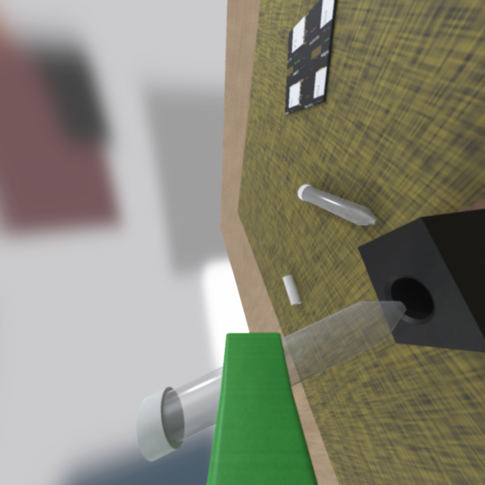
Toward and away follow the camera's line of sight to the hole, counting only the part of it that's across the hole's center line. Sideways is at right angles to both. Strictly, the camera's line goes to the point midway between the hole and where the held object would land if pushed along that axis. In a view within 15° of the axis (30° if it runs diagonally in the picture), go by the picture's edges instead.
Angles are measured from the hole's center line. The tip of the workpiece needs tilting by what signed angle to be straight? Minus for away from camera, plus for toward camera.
-15°

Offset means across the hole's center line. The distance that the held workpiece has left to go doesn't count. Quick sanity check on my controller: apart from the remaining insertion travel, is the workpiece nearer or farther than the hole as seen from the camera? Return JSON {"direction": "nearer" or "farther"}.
{"direction": "nearer"}

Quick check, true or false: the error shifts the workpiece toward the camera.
True

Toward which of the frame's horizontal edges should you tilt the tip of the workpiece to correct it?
Toward the bottom edge

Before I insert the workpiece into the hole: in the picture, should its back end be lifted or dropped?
Lifted

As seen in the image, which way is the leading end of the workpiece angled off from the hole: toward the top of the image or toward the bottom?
top

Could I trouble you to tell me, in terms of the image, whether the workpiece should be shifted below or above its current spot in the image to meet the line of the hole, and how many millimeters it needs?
Above, 2.4 mm

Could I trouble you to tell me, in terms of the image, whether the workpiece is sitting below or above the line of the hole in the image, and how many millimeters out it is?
Below, 2.4 mm

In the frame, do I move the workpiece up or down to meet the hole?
up
